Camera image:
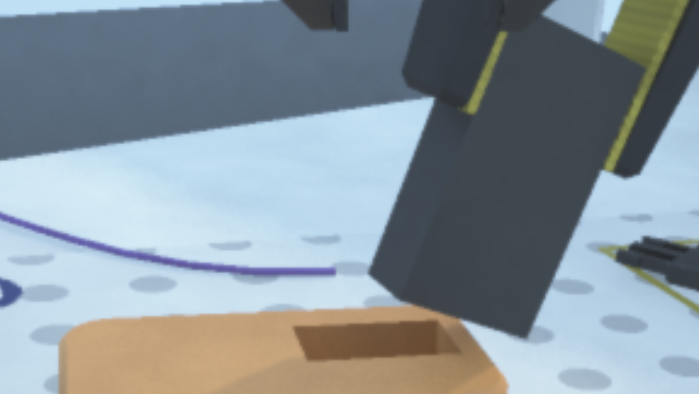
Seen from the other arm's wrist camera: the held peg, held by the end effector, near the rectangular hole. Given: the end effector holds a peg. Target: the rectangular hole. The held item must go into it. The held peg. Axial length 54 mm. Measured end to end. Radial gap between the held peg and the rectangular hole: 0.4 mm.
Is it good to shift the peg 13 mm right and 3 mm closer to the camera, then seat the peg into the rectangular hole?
Not yet. That move goes the wrong way. Swing the peg's rear end 18° left and 11° closer to the camera, pivoting on its bottom. Roll it 8° clockwise, as seen from its rear end. Move the peg 13 mm left and 3 mm closer to the camera. Then guide it straight in.

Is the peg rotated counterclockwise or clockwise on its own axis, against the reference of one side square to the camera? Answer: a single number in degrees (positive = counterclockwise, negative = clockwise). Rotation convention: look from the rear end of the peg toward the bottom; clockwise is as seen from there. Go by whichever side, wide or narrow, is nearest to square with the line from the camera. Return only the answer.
31

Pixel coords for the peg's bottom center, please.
[447, 307]

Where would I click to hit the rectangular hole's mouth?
[376, 339]

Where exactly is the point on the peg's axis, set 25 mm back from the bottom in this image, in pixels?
[498, 183]

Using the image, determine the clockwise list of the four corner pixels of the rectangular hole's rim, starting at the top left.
[292, 326], [438, 319], [462, 353], [307, 361]

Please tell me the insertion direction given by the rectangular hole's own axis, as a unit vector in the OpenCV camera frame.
[-0.06, 0.86, 0.50]

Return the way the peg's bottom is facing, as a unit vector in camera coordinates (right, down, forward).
[-0.37, 0.87, 0.31]

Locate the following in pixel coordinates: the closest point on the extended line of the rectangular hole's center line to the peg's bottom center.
[377, 307]

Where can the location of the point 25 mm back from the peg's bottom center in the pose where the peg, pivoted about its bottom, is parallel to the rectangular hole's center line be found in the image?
[457, 178]

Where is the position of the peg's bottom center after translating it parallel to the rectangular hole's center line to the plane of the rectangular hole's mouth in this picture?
[444, 338]
